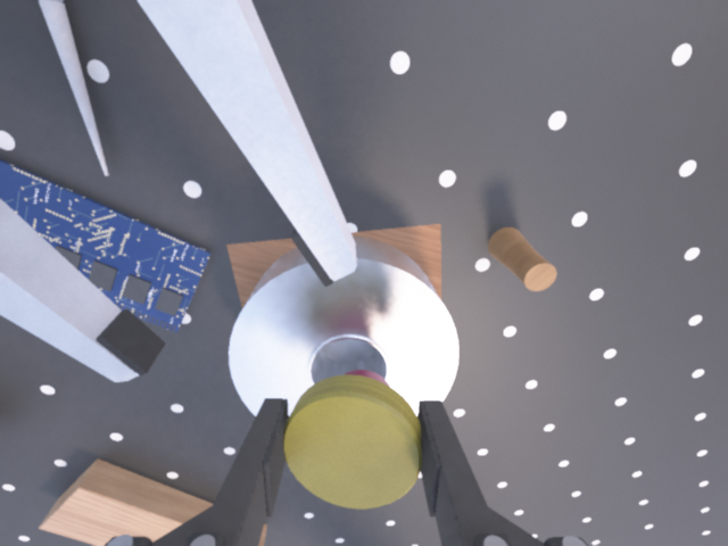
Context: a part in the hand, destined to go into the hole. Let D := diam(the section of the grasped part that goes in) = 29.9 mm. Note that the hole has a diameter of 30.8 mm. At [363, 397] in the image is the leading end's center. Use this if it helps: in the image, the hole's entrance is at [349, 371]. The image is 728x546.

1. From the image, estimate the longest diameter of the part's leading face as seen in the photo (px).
62 px
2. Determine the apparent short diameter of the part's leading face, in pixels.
52 px
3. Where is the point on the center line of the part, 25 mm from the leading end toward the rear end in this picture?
[351, 449]
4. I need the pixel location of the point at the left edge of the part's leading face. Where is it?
[332, 395]
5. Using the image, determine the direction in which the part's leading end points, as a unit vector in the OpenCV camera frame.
[0.14, -0.28, 0.95]
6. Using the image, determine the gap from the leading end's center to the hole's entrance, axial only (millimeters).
13 mm
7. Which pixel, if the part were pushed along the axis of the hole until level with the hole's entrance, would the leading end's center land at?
[361, 374]
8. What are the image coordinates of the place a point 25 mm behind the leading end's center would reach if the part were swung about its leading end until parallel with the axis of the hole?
[367, 455]
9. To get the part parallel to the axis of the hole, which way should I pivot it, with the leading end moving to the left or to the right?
Left
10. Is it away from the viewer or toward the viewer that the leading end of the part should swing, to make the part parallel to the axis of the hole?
Toward
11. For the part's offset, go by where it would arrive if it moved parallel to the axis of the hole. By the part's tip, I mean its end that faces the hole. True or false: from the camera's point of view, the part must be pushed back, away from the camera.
False
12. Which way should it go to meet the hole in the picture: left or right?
Left
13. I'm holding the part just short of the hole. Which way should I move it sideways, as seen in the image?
Left.
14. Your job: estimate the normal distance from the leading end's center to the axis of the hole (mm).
5 mm
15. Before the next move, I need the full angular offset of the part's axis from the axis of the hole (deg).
12°
